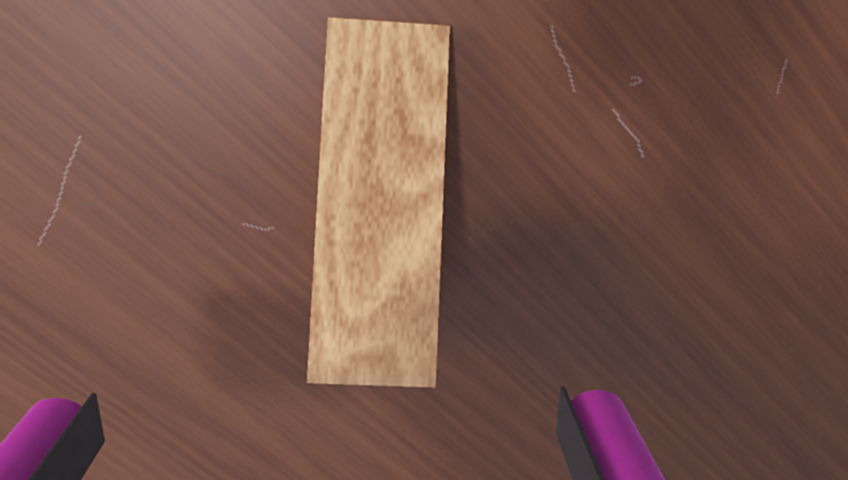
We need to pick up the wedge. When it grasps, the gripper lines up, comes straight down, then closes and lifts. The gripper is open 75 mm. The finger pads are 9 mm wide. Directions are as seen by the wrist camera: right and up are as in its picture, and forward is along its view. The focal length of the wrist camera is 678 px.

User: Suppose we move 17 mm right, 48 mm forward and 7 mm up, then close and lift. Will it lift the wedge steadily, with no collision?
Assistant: No.

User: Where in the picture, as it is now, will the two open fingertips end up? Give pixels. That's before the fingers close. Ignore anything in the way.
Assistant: (273, 334) and (591, 331)

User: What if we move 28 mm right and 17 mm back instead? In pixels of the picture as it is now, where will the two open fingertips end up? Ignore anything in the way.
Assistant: (244, 450) and (778, 440)

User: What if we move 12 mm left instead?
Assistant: (27, 416) and (486, 409)
